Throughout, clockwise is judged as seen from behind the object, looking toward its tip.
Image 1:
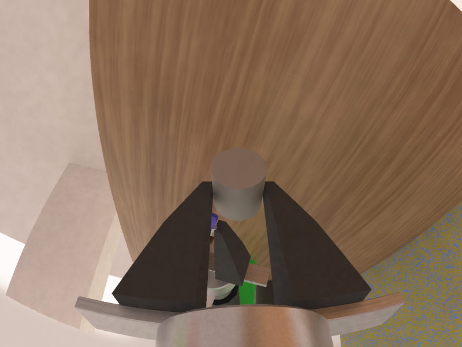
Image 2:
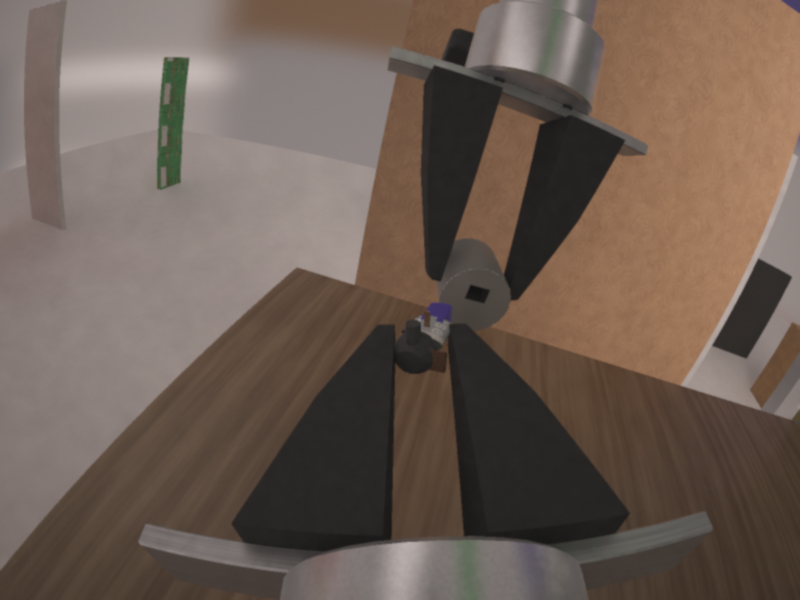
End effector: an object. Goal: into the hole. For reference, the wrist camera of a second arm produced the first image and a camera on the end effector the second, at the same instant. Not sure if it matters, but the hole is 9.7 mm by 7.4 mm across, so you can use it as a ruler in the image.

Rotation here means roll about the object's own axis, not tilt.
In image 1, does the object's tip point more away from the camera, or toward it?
toward
